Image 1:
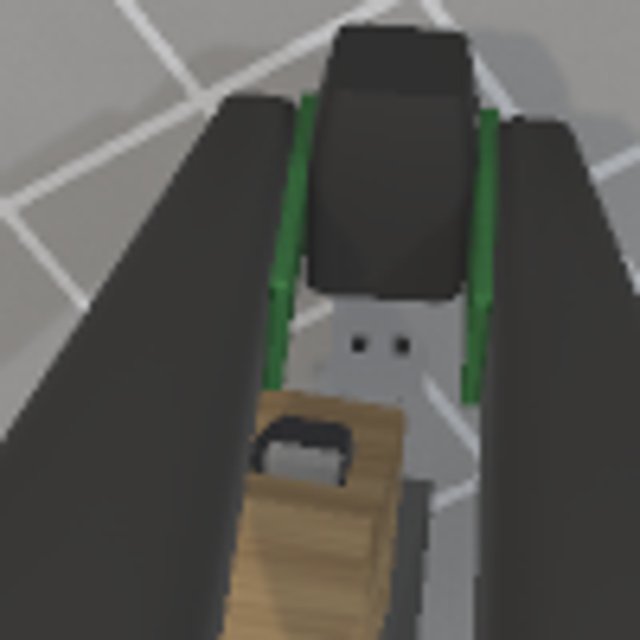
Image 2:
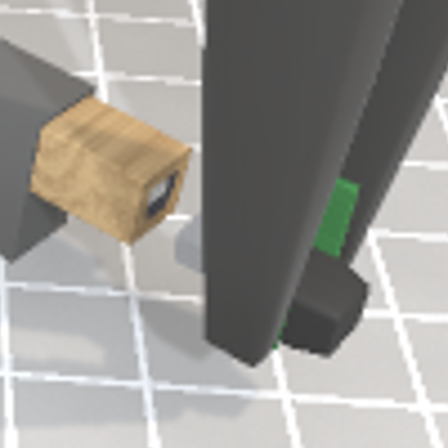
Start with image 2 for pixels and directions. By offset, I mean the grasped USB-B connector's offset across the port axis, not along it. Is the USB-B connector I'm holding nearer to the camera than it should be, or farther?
It's nearer than it should be.
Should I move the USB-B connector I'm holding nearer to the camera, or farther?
I should move it farther.
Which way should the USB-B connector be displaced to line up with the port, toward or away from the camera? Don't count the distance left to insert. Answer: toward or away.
away
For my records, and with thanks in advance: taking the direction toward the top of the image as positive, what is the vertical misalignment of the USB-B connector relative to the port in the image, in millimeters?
-4 mm
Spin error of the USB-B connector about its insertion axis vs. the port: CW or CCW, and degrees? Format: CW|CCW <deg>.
CCW 8
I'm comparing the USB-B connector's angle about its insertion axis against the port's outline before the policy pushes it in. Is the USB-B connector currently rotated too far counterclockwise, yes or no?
Yes.
